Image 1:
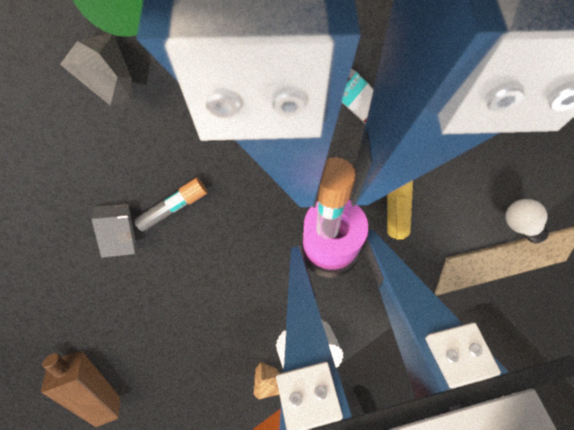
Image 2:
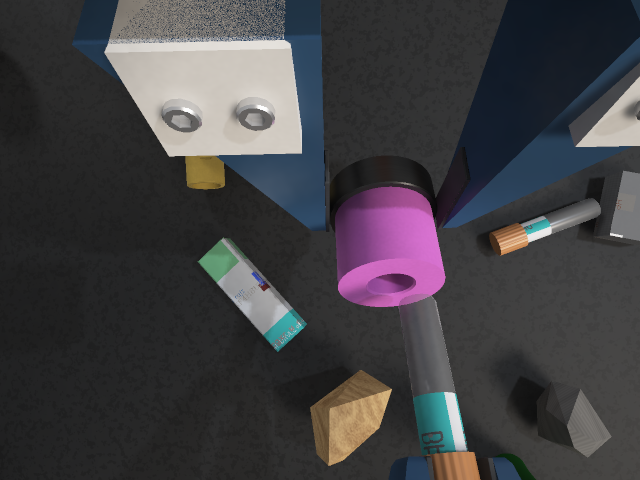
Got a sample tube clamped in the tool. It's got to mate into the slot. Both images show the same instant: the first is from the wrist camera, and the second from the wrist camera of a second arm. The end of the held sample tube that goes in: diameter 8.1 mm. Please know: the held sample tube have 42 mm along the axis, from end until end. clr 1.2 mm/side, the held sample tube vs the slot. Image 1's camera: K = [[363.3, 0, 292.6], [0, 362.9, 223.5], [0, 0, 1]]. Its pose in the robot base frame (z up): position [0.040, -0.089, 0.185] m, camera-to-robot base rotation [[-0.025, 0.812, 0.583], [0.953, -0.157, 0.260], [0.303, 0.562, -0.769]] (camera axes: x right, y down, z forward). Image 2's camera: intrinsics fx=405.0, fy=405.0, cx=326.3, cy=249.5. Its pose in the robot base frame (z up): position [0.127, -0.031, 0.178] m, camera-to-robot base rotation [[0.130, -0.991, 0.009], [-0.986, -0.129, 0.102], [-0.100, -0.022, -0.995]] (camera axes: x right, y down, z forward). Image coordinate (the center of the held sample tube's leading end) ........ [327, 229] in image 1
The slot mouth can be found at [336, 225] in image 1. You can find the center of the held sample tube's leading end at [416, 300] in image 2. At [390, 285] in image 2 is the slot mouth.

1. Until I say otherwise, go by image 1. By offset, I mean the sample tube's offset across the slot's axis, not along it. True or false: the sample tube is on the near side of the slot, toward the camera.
True

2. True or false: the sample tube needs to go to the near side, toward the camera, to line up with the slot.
False

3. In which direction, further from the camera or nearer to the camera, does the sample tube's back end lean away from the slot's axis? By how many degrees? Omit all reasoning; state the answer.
1° nearer

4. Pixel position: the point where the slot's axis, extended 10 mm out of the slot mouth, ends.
[338, 215]

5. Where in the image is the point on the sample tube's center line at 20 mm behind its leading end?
[330, 207]

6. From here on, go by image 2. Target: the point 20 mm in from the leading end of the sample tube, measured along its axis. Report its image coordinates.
[434, 395]

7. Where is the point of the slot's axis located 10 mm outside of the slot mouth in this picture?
[396, 326]

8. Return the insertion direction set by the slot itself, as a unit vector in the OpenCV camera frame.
[-0.03, -0.85, 0.52]

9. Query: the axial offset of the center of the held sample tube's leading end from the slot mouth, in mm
5.4

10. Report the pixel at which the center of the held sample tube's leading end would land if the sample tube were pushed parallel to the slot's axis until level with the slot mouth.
[413, 279]

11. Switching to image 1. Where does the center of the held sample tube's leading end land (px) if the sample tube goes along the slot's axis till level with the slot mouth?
[326, 234]

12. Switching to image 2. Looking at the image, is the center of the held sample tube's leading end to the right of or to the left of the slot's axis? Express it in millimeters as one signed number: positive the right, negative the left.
5.1
